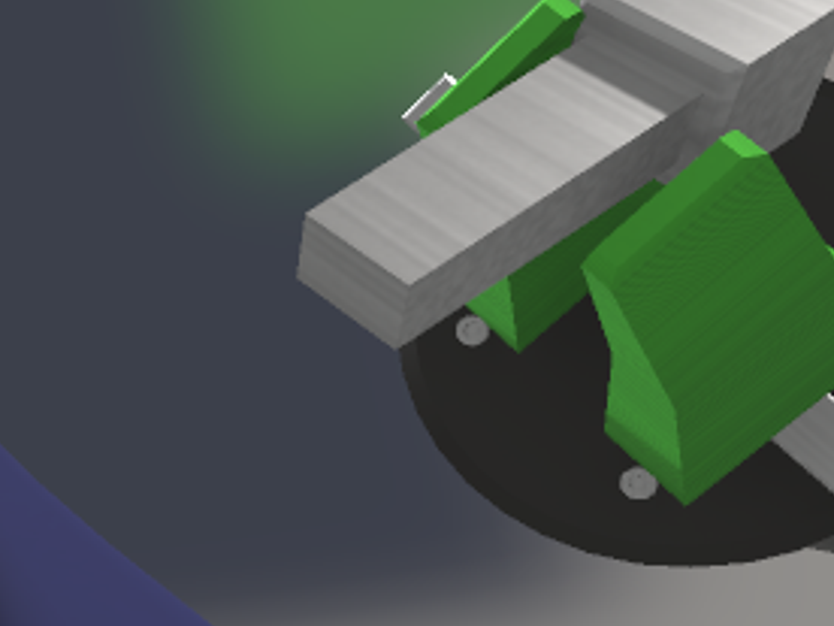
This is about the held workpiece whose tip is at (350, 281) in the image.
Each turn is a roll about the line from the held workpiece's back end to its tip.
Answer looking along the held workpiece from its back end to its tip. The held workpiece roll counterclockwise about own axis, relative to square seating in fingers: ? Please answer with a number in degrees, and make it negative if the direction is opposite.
-13
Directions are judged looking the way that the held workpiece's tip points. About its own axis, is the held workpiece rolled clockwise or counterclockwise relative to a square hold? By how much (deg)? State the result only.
13° clockwise
